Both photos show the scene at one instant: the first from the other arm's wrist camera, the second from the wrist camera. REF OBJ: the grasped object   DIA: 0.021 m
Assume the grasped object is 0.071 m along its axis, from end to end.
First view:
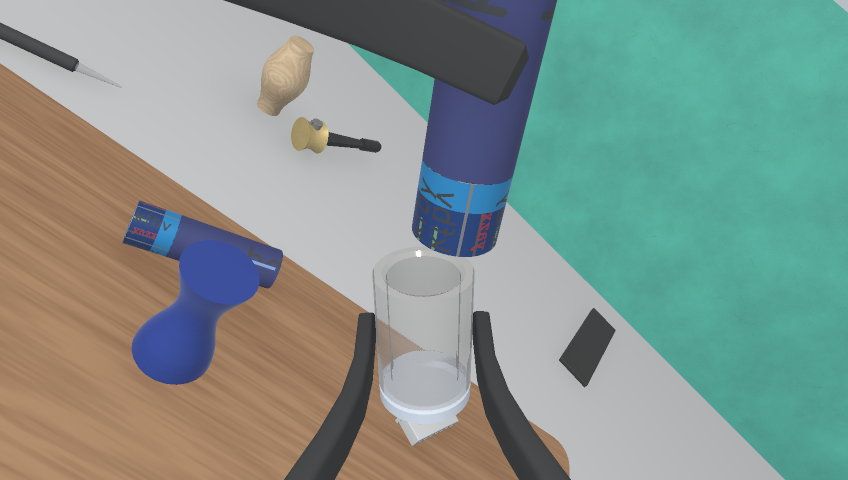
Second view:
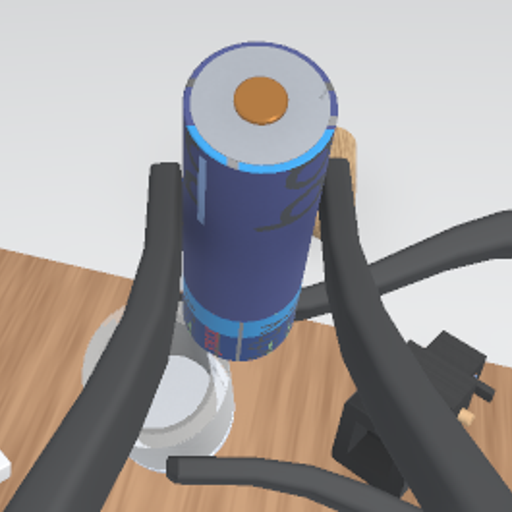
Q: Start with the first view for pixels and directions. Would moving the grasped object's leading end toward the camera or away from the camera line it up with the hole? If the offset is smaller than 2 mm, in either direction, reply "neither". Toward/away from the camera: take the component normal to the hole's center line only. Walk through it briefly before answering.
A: Tip at [454, 233], hole at [423, 271]
Gap along the axis ≈ 21.6 mm
Pushed straight in, it lands at [452, 305]
Its miss has a component of 34.1 px toward the camera
Scale that way ≈ 2.03 px/mm
Offset = 34.1 / 2.03 = 16.8 mm
Answer: Away
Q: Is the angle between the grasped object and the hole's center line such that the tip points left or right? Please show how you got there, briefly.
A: Tip at [454, 233]
50 mm back along its center line: [497, 21]
If it were straight, that would be at [457, 15]
The difference has a component of 38.5 px right
At about 5.02 px/mm, that's 38.5 / 5.02 = 7.7 mm
Its back end leans asin(7.7 / 50) = 9° that way, so its tip points left
Answer: Left
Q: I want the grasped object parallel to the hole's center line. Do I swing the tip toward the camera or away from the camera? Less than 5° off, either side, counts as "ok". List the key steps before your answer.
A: If it were straight, the grasped object would be seen about 62° from end-on
It's seen about 59° from end-on
Its back end leans 62 - 59 = 3° toward the camera, so its tip points away from the camera
Answer: ok
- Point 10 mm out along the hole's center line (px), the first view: [423, 241]
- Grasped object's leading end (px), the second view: [238, 306]
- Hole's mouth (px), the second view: [155, 370]
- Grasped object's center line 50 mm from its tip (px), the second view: [252, 175]
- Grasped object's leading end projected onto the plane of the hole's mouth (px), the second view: [240, 332]
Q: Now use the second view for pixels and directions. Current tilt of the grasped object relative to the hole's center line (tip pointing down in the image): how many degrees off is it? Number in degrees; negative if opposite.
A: 9
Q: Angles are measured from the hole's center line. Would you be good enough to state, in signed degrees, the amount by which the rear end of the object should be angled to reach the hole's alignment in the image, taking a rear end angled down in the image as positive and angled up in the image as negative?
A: +9°
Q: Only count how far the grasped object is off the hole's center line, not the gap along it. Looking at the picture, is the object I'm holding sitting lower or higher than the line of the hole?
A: higher
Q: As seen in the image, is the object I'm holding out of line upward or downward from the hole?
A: upward
